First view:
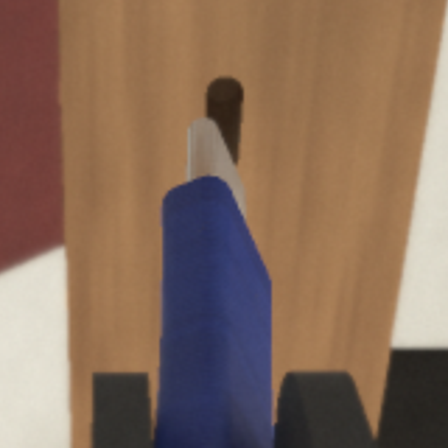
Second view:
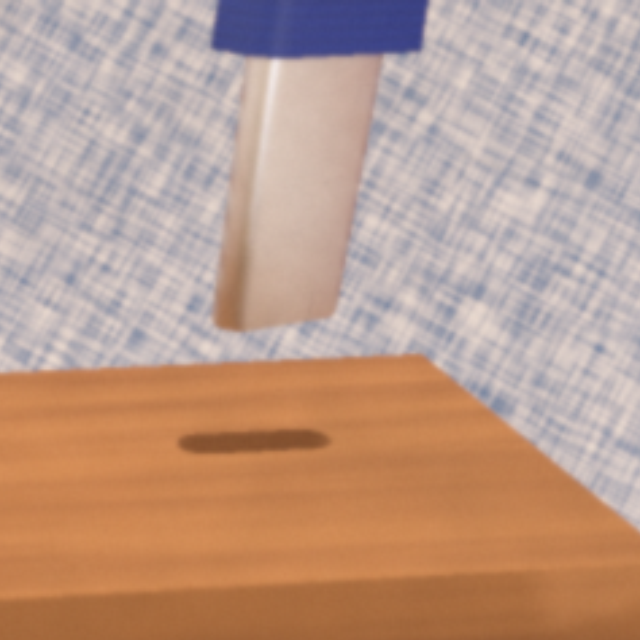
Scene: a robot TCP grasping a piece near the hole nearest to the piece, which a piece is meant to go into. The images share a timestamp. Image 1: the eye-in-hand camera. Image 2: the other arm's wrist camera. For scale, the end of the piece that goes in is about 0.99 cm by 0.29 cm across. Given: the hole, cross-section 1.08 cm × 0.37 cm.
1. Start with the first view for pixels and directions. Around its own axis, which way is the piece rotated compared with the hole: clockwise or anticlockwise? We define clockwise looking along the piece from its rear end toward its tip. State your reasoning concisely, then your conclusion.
Across its tip, its midline runs from (203, 166) to (230, 155)
Matched to the hole, that would run from (202, 160) to (231, 161)
So it's rolled about 25° anticlockwise
Final answer: Anticlockwise
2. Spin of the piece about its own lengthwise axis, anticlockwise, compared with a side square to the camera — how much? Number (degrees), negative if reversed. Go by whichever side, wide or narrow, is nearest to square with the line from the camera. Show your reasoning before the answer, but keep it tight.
Across its tip, its midline runs from (203, 166) to (230, 155)
Square to the camera, that would run from (202, 161) to (231, 160)
So it's rolled about 22° anticlockwise
Final answer: 22
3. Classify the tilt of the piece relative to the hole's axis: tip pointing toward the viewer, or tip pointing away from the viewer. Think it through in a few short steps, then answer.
If it were straight, the piece would be seen about 29° from end-on
It's seen about 26° from end-on
Its rear end leans 29 - 26 = 3° toward the viewer, so its tip points away from the viewer
Final answer: Away
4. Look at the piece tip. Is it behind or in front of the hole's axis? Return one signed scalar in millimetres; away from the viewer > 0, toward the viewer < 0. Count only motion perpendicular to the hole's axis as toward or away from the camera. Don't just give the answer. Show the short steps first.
The first view: tip at (217, 161), hole at (222, 126)
The second view: tip at (273, 318), hole at (253, 441)
Let g be the gap along the axis, d the offset away from the first view's camera, and s the offset to the right in the first view
s ≈ -0.5 mm
In the first view it looks 3.3 mm out along the axis: 0.46 g + 0.89 d = 3.3
In the second view it looks 8.1 mm out along the axis: 0.93 g - 0.13 d - 0.34 s = 8.1
Solving: g = 8.4 mm, d = -0.7 mm
Final answer: -0.7
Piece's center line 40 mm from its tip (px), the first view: (217, 404)
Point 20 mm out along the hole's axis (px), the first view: (221, 230)
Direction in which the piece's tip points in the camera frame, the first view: [0.09, -0.63, 0.77]
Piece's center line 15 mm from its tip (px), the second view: (313, 73)
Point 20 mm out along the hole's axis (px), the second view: (287, 134)
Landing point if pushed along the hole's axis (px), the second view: (260, 437)
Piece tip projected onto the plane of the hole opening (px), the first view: (217, 120)
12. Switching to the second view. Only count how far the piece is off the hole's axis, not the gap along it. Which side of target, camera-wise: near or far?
Far.
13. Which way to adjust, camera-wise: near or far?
Near.
